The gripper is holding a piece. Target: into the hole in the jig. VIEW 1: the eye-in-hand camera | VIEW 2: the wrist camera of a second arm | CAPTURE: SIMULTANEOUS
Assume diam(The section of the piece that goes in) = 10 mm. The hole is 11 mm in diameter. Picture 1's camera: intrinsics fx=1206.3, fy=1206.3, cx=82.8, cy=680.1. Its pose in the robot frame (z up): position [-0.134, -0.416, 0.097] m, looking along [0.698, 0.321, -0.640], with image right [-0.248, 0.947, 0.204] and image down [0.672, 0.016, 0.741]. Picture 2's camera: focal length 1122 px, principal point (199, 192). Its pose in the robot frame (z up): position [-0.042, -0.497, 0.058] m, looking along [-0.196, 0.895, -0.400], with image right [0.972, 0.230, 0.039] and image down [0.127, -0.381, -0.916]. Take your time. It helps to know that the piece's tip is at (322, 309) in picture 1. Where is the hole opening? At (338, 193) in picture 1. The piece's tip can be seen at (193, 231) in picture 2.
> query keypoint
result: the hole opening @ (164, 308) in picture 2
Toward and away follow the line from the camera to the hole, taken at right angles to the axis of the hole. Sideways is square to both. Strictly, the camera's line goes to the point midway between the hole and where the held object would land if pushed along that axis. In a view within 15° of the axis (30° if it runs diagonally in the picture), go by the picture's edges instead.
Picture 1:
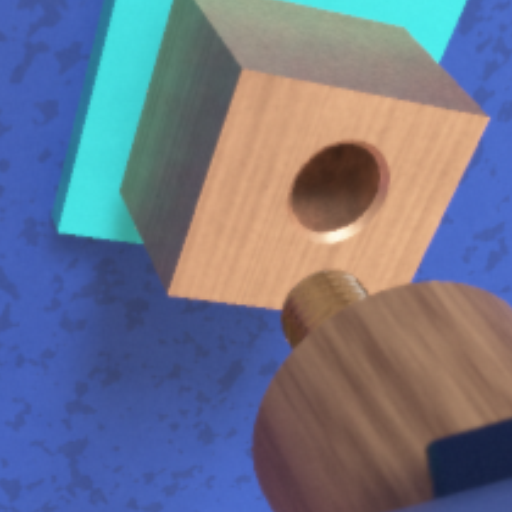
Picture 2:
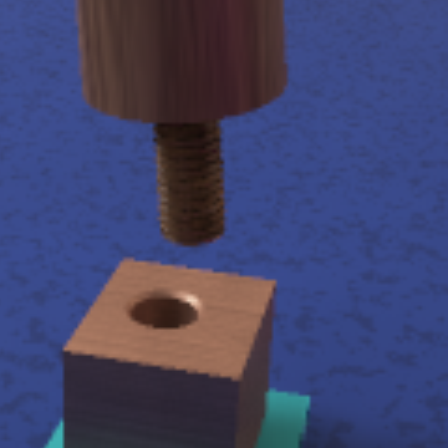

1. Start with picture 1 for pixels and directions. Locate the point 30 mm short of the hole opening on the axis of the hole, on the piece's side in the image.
(437, 333)
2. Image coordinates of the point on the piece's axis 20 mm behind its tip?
(383, 403)
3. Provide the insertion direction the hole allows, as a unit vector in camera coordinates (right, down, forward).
[-0.20, -0.74, 0.64]
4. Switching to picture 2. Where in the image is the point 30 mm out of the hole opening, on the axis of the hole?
(169, 135)
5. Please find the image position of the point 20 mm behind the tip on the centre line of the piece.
(186, 107)
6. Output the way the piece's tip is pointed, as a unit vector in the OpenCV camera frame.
[0.05, 0.90, 0.44]
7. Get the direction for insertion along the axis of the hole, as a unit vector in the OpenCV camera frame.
[-0.04, 0.92, 0.40]
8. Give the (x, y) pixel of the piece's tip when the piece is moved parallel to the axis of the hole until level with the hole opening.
(189, 332)
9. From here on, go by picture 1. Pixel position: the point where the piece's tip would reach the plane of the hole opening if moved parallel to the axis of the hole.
(273, 230)
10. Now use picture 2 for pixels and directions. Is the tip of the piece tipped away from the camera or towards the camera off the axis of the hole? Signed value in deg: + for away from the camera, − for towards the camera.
+2
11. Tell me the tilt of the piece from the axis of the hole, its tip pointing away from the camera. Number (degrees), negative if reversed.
+2
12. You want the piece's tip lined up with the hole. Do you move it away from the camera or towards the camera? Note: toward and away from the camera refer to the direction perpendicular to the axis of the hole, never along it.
Away
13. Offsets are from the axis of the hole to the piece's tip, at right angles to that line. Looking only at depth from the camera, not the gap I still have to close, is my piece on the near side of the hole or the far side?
It's on the near side.
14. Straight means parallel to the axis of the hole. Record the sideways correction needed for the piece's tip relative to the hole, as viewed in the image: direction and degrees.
Left, 5°
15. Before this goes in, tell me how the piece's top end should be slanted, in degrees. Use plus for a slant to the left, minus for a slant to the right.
-5°
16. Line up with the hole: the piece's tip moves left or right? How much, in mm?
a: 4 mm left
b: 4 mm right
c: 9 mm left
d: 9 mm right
a
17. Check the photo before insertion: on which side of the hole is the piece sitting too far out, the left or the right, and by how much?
The right, 4 mm
